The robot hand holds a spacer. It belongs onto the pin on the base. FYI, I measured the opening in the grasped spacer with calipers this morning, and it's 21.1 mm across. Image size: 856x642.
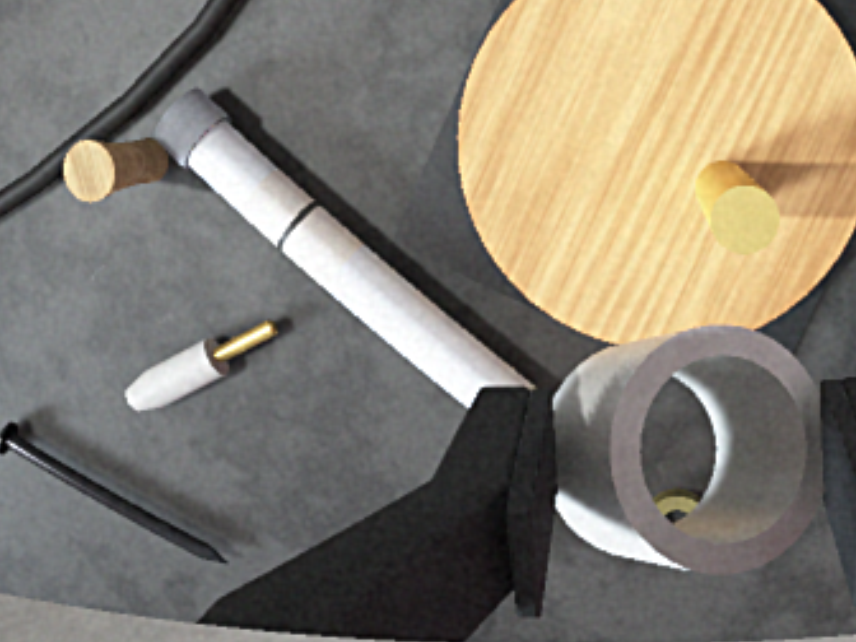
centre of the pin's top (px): (745, 220)
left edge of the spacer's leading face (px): (540, 449)
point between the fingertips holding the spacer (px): (687, 435)
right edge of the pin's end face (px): (779, 219)

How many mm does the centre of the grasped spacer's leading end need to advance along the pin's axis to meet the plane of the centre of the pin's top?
Hard to tell from nearly end-on: about 43 to 62 mm. A look from the side would settle it.
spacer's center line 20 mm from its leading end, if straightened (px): (645, 512)
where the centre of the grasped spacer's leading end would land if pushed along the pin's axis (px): (643, 355)
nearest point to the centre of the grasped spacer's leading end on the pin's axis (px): (781, 271)

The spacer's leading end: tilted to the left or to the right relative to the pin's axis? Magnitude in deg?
left, 26 degrees

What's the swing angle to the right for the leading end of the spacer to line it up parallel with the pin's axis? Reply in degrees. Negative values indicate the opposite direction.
26

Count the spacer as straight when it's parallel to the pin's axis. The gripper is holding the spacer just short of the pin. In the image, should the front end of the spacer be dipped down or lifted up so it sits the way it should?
up

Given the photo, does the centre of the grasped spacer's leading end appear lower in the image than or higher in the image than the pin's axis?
lower

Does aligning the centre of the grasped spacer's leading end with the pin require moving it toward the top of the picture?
yes
